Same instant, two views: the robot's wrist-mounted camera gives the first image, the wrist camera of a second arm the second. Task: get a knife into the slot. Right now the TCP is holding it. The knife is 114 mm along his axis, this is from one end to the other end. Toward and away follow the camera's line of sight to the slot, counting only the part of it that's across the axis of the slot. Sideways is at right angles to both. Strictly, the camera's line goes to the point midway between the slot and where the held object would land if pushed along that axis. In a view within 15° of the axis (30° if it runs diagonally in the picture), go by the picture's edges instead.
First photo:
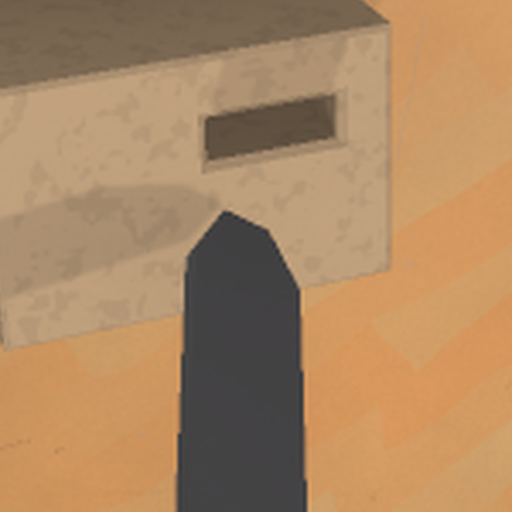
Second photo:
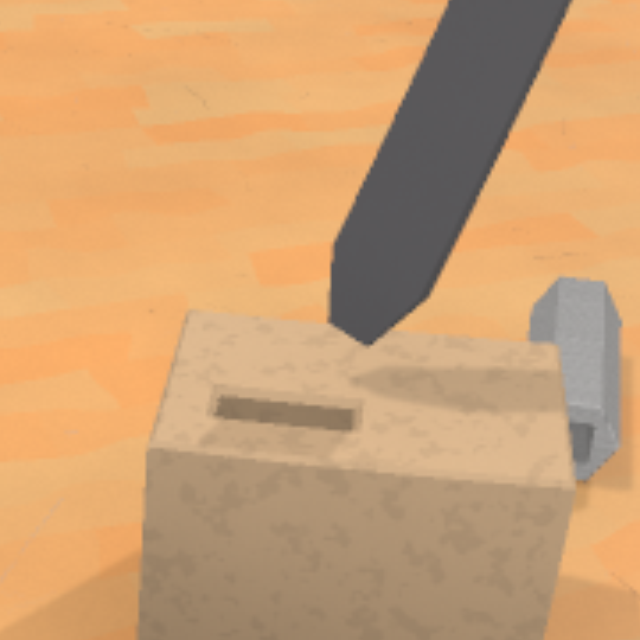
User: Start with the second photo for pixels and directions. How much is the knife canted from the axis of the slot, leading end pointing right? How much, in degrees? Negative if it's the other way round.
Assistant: -20
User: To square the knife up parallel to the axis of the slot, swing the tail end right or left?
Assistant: Left
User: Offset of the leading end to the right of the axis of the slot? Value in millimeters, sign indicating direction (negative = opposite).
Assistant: 6.1
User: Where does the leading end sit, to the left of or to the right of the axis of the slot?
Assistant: Right
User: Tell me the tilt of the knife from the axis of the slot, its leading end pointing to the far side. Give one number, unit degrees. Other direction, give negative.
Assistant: -14
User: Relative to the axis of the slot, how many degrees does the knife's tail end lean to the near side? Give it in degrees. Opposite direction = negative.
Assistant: -14
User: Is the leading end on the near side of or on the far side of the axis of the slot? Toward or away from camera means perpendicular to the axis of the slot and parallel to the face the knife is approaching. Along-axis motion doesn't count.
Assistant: Far side
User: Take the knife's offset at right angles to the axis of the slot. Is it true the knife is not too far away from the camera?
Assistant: No
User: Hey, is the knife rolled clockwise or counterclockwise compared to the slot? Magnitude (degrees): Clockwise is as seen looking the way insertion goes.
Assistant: 31° clockwise
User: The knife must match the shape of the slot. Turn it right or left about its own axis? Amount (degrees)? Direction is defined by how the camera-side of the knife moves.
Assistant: 31° right
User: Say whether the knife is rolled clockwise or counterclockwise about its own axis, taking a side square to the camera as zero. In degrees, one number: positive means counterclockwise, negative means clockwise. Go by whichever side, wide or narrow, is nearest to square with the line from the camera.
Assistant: -23
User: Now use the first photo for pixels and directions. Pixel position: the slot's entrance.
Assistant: (274, 130)
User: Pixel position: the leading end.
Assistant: (243, 223)
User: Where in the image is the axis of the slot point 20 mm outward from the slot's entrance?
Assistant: (346, 206)
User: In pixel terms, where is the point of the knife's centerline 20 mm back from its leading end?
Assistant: (243, 356)
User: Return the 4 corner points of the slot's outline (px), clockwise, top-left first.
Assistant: (206, 120), (339, 96), (340, 140), (209, 164)
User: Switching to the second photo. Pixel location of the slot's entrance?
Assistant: (285, 408)
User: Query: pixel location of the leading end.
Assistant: (348, 334)
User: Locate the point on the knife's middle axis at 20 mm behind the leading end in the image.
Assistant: (427, 175)
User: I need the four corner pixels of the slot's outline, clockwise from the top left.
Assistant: (220, 388), (355, 402), (353, 427), (214, 412)
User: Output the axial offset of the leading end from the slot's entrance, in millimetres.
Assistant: 6.2
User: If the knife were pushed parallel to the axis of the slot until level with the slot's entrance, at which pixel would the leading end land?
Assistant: (343, 380)
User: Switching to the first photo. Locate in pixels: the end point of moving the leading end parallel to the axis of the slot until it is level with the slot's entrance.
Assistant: (224, 199)
